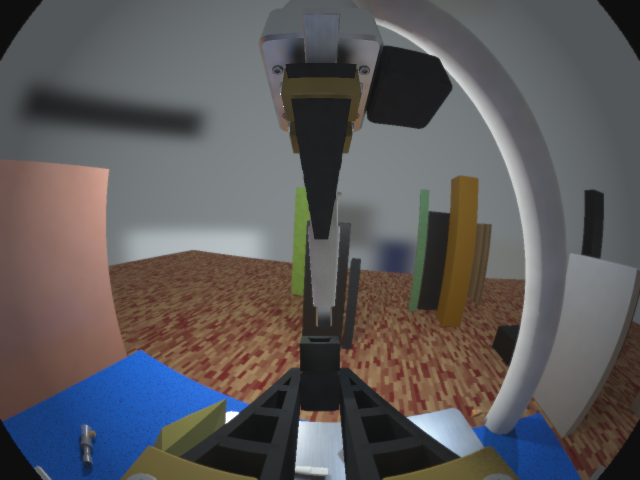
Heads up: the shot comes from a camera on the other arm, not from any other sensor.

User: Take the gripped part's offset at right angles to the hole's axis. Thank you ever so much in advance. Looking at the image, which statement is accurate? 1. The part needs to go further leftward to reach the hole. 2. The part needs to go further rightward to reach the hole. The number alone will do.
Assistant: 1

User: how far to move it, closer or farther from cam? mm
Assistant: closer, 16.4 mm
